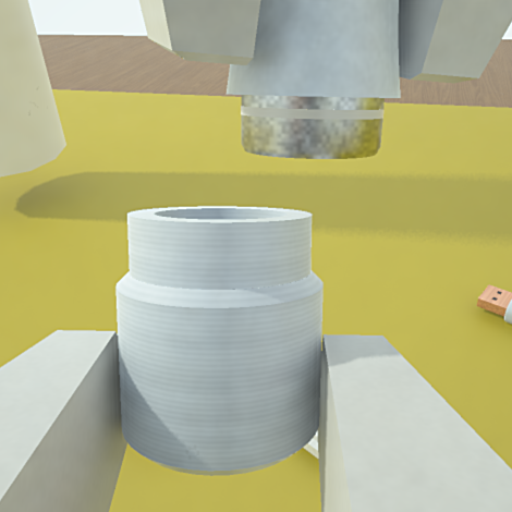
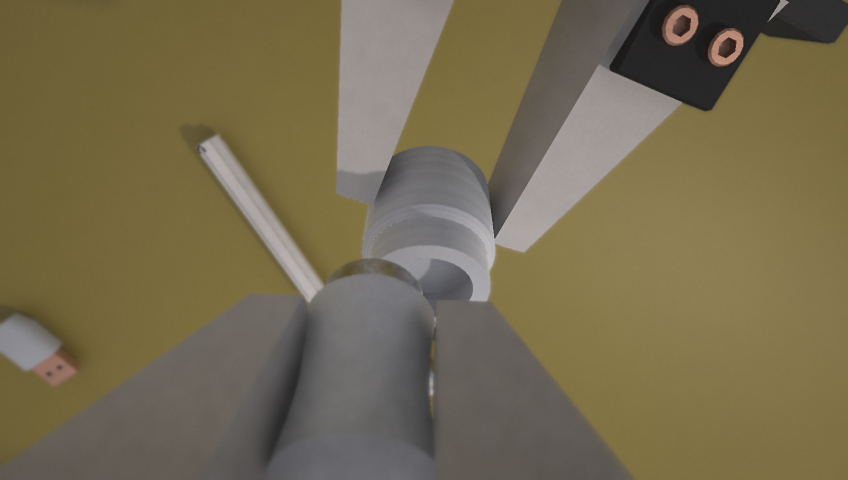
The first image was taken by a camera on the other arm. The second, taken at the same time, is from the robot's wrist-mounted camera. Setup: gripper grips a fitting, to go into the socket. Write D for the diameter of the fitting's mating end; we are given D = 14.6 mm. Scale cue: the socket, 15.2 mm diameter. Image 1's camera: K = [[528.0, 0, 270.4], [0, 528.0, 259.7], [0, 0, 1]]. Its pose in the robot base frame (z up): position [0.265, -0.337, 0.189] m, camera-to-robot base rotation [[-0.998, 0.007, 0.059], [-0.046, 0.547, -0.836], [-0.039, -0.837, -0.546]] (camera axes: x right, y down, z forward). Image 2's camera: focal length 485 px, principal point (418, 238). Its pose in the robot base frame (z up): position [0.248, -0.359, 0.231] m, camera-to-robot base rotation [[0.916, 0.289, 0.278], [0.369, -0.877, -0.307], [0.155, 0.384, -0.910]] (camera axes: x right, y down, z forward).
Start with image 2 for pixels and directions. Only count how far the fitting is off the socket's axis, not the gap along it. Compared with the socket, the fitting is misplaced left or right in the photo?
Left

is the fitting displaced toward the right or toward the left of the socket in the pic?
toward the left

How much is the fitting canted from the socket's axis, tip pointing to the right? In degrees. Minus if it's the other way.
-2

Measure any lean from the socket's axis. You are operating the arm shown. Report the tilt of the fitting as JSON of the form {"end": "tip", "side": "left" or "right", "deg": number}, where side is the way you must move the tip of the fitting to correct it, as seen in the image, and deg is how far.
{"end": "tip", "side": "right", "deg": 2}

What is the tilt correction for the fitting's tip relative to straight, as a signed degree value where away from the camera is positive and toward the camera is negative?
-7°

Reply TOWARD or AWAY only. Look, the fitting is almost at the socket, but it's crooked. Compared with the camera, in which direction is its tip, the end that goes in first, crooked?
AWAY

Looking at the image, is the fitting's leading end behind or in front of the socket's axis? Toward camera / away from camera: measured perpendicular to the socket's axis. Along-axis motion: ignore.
in front

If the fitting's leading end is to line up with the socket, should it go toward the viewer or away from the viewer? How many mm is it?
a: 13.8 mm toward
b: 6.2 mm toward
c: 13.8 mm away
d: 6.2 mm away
d
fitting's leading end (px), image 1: (309, 151)
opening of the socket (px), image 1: (221, 213)
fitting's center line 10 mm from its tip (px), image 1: (314, 50)
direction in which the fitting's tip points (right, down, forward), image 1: [-0.02, 0.95, 0.30]
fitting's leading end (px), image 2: (373, 295)
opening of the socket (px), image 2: (427, 289)
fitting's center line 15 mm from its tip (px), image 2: (365, 379)
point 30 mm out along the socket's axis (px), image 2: (423, 477)
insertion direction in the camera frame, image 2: [0.03, -0.69, 0.72]
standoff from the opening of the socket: 7.0 mm
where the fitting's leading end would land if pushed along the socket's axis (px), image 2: (377, 260)
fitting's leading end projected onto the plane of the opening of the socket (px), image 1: (308, 216)

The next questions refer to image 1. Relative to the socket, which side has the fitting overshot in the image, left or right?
Right
